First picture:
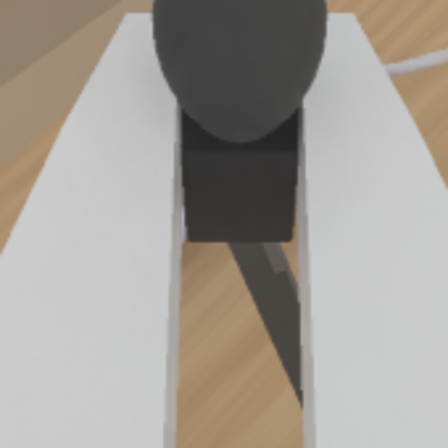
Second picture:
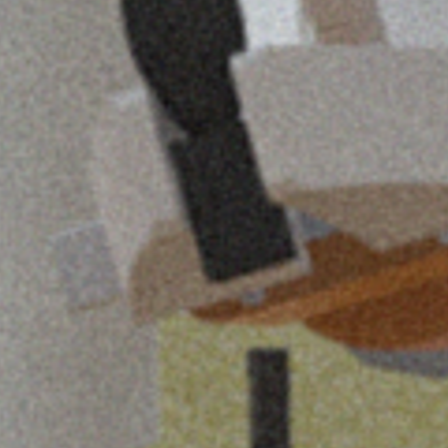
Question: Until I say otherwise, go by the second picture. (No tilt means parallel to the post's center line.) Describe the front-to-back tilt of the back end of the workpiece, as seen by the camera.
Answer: Leaning away from the camera
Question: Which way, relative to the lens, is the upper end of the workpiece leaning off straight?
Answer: Away from the lens
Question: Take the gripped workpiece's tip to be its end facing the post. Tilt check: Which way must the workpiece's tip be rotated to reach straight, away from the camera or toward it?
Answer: The tip must be rotated 16° away from the camera.
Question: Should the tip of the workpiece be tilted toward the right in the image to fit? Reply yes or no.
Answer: no
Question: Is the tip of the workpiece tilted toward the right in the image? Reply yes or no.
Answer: yes
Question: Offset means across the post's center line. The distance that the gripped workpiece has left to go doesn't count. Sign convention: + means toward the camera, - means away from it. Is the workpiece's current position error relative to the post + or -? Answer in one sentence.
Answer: The error is -.
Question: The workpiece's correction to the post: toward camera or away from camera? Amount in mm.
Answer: Toward camera, 8.6 mm.
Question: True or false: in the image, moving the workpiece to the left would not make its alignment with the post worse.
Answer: False
